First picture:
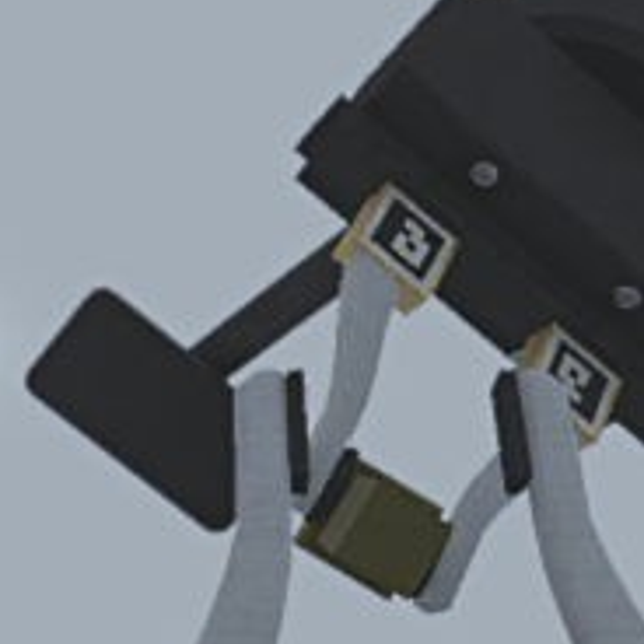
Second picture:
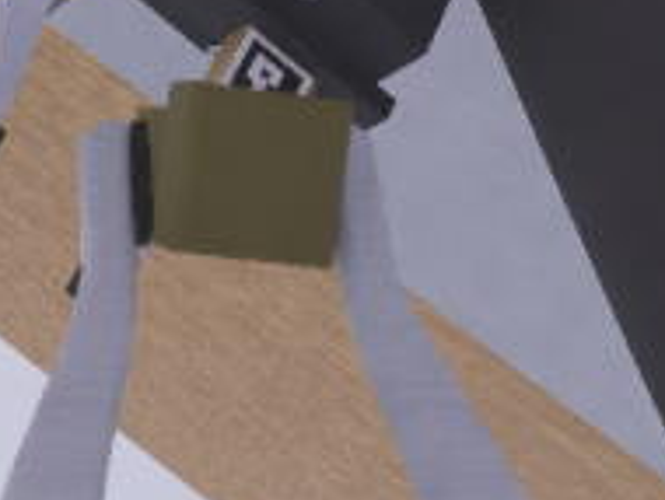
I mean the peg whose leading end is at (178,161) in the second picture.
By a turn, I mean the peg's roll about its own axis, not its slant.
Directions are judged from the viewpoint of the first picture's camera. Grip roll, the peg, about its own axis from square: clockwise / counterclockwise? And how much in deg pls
counterclockwise, 7 deg
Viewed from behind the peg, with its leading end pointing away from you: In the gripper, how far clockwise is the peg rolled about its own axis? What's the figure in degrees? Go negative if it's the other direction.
7
